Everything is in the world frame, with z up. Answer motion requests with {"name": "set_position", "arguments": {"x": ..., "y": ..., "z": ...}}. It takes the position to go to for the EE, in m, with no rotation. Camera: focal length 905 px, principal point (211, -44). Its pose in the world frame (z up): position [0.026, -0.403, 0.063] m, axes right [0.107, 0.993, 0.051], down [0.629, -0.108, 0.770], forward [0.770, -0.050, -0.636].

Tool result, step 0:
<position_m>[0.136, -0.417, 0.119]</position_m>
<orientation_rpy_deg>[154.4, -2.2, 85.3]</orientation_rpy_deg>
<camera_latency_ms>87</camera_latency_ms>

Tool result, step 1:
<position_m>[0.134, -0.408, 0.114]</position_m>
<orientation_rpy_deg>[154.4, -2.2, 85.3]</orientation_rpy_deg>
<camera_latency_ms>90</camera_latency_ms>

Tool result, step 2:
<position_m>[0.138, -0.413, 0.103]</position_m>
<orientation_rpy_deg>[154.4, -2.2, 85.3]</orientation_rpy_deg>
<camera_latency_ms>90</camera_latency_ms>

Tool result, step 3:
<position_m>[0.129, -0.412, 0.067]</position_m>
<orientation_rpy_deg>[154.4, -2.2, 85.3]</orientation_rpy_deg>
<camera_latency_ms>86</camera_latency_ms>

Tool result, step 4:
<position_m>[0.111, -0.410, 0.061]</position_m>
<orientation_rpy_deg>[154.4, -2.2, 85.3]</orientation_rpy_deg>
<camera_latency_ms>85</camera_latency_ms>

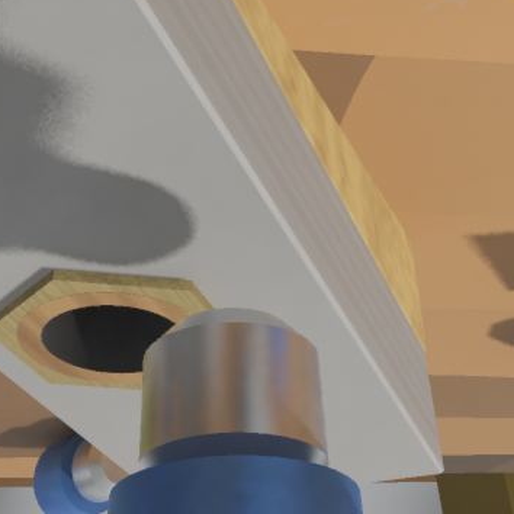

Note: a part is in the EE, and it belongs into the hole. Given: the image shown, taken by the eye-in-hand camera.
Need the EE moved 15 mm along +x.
{"name": "set_position", "arguments": {"x": 0.126, "y": -0.410, "z": 0.061}}
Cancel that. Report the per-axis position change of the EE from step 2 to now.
[-0.027, 0.003, -0.042]
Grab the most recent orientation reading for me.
[154.4, -2.2, 85.3]
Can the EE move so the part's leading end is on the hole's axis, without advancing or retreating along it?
{"name": "set_position", "arguments": {"x": 0.127, "y": -0.425, "z": 0.063}}
